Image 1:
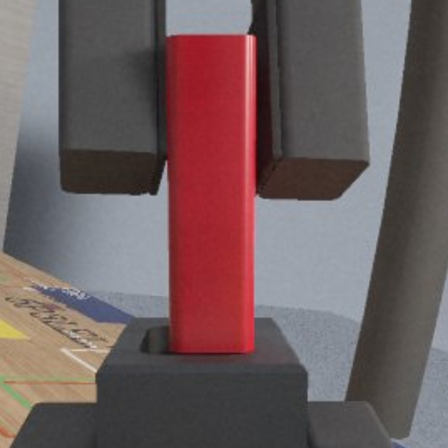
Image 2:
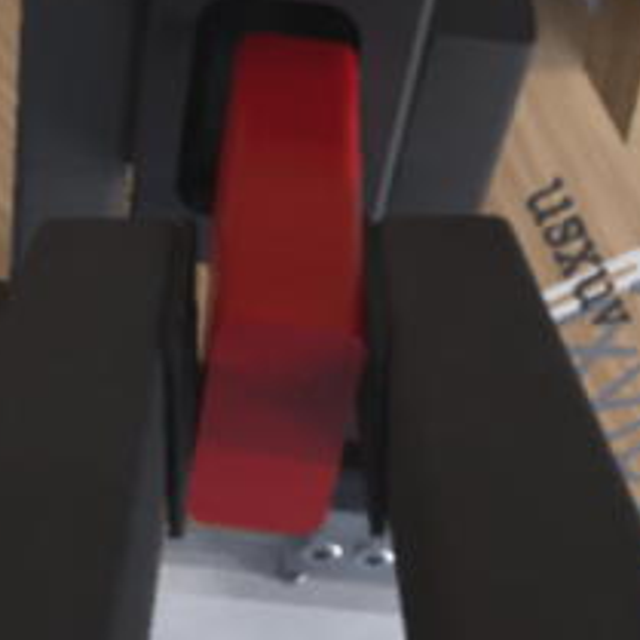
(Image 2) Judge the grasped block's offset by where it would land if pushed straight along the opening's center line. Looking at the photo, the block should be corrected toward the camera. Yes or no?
Yes
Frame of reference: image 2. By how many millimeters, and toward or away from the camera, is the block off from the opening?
2 mm away from the camera.
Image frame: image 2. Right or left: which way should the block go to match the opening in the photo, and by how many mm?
Left, 2 mm
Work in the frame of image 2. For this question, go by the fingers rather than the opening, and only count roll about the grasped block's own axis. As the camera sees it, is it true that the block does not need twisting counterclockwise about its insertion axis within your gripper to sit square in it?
No
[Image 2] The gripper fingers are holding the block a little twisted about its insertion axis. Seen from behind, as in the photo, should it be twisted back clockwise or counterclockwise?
Counterclockwise
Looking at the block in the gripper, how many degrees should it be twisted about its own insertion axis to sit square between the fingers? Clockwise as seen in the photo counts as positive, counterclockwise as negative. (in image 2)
-8°
